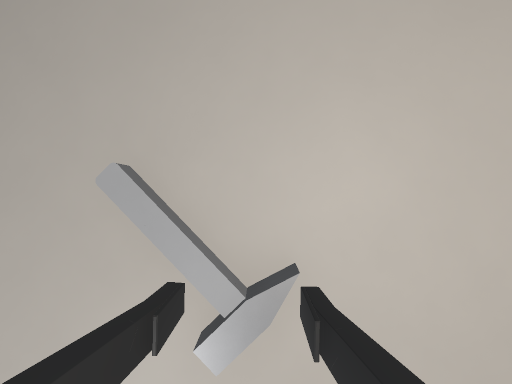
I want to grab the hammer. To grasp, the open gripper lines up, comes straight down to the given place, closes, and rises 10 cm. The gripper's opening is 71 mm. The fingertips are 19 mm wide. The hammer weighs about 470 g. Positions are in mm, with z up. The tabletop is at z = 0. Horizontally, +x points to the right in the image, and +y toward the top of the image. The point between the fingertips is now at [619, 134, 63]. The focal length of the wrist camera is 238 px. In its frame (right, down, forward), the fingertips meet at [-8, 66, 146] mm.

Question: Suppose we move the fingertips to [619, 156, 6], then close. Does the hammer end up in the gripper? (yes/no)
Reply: no

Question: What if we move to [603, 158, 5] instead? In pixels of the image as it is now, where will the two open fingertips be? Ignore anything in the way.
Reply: [188, 239] and [270, 241]

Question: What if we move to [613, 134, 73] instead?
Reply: [169, 305] and [292, 309]

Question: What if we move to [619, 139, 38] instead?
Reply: [195, 275] and [294, 278]

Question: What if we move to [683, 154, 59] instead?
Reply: [288, 265] and [402, 268]

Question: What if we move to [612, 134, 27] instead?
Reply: [190, 276] and [283, 279]

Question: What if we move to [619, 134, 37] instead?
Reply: [196, 281] and [294, 284]

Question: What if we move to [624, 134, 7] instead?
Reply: [212, 268] and [295, 270]

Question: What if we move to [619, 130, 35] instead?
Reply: [197, 286] and [293, 289]
